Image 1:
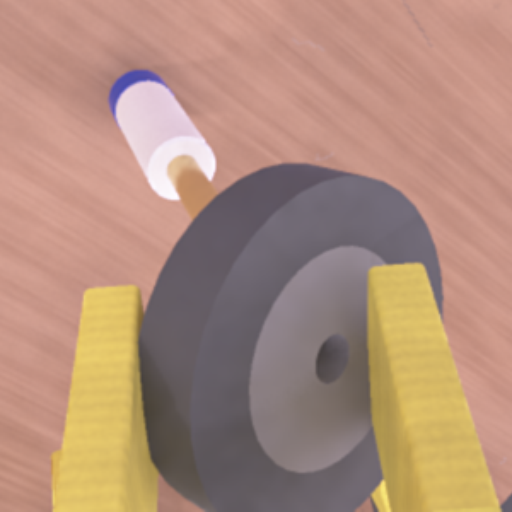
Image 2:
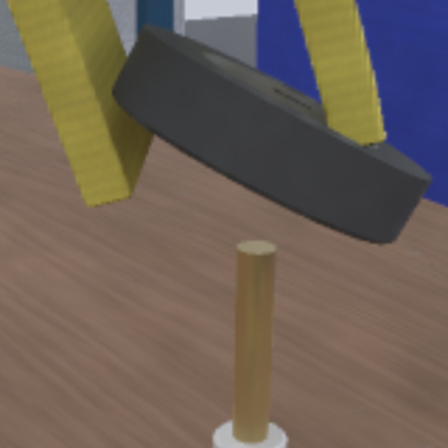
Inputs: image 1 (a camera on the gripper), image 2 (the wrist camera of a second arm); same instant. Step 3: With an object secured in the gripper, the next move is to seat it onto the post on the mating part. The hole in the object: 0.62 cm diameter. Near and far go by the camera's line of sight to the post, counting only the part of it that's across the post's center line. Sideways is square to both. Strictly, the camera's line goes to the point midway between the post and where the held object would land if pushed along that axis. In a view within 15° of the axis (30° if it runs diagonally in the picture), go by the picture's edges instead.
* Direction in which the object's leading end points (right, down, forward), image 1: [-0.67, -0.11, 0.74]
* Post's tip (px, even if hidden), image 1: (240, 264)
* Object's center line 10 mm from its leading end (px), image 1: (327, 356)
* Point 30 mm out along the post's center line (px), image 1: (321, 397)
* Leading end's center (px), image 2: (254, 163)
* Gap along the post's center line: 13.5 mm
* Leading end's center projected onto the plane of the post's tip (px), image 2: (252, 252)
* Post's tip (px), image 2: (256, 247)
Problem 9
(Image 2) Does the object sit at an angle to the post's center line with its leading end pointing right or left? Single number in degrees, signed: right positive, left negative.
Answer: -26
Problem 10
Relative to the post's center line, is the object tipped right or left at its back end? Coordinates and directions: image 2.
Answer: Right
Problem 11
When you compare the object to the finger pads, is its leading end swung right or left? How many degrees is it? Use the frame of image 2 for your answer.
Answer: Left, 42 degrees
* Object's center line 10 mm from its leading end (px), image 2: (288, 102)
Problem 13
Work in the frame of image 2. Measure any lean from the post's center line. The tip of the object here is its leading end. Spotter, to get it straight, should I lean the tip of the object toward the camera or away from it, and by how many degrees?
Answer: Away from the camera, 6°
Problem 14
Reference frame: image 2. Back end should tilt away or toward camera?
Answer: toward
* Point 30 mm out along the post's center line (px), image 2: (261, 47)
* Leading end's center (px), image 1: (270, 333)
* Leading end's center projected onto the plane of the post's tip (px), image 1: (238, 279)
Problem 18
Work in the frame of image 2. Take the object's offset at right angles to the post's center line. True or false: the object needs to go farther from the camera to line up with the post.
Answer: True
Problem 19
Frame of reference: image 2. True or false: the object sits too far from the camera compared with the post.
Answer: False
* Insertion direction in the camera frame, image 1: [-0.29, -0.35, 0.89]
